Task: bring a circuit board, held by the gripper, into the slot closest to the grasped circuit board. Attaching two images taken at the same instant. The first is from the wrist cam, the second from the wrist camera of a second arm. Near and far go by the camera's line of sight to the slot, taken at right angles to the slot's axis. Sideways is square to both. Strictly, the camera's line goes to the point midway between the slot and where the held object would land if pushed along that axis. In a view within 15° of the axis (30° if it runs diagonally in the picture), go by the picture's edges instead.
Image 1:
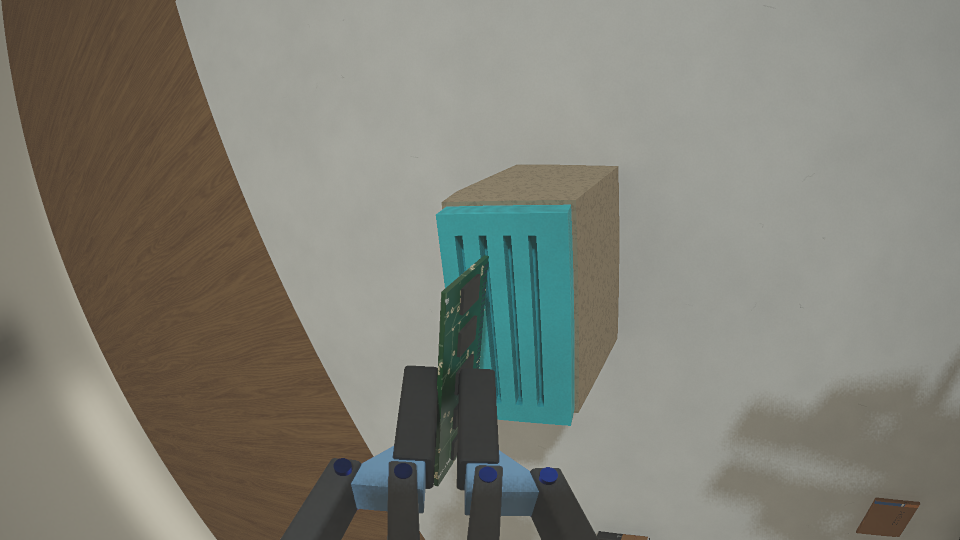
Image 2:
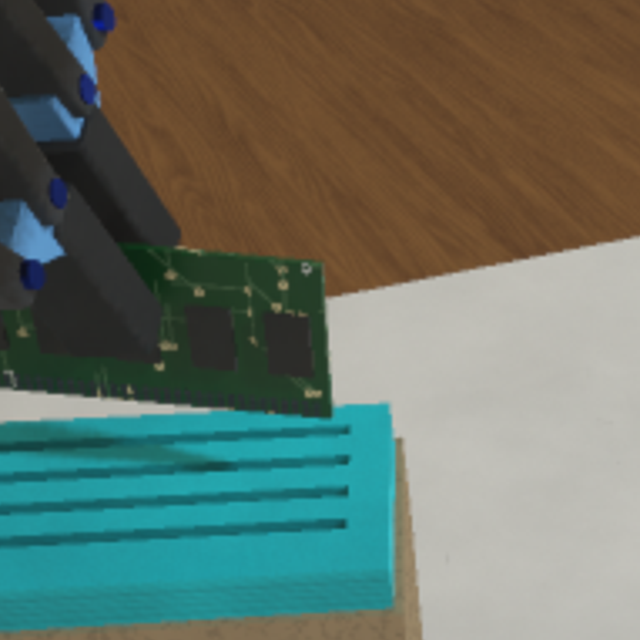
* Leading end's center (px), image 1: (478, 351)
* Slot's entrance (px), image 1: (491, 326)
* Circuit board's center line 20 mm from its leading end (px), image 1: (456, 380)
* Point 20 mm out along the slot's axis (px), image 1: (475, 354)
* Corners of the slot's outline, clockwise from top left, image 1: (478, 236), (486, 236), (501, 403), (494, 402)
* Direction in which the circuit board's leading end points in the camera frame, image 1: [0.35, -0.31, 0.88]
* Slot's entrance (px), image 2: (164, 469)
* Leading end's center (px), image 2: (145, 400)
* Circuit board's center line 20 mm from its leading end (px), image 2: (130, 310)
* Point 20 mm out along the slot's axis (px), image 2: (143, 391)
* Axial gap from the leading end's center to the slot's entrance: 18.1 mm
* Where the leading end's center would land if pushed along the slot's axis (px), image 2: (164, 471)
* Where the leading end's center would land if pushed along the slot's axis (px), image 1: (492, 326)

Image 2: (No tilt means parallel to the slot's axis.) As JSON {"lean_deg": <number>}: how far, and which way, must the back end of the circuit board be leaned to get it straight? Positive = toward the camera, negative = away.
{"lean_deg": 3}

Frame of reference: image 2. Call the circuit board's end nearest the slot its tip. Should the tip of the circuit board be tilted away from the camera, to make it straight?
Yes

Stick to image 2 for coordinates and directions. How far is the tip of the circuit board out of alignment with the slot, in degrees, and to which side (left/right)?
4 degrees, left

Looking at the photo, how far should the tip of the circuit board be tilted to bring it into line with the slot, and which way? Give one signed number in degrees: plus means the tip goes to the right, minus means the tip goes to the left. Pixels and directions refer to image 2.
4°

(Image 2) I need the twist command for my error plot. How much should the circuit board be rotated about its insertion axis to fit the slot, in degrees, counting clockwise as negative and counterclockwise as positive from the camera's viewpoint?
9°

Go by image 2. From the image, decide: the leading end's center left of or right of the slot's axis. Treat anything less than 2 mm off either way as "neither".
neither

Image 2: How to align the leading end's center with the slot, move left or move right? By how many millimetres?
0.1 mm right

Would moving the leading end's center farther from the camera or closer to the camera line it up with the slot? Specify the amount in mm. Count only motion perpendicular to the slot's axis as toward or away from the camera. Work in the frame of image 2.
0.4 mm farther
